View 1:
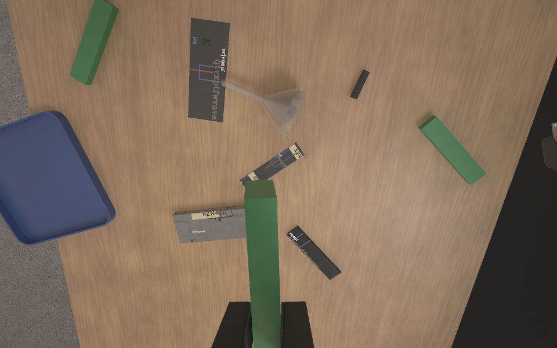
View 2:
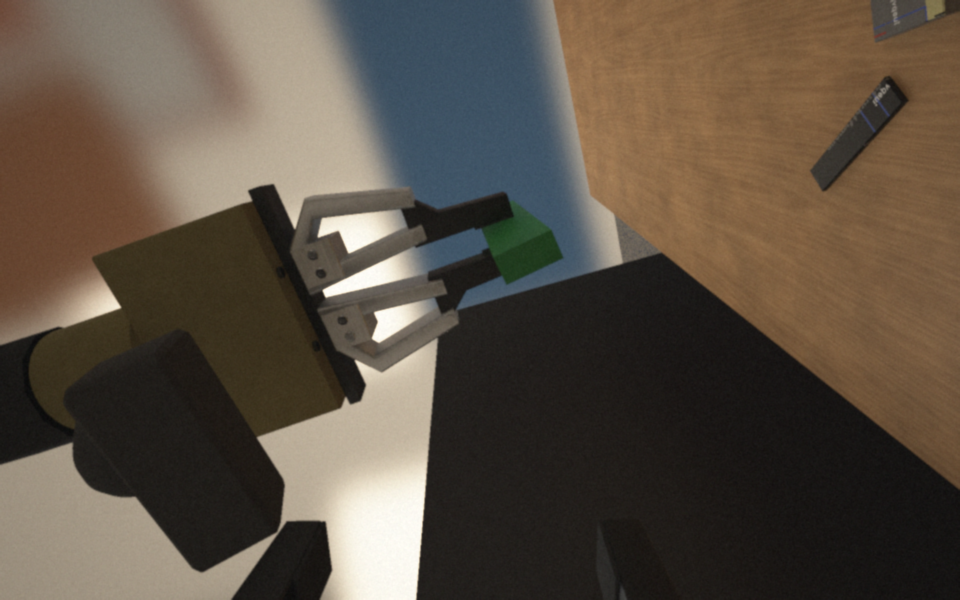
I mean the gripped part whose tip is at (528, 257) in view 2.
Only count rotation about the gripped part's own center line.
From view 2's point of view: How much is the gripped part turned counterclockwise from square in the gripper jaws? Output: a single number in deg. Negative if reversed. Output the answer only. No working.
7

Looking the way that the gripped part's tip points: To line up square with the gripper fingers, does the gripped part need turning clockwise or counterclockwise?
counterclockwise

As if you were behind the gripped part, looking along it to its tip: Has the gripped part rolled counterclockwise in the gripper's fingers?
no
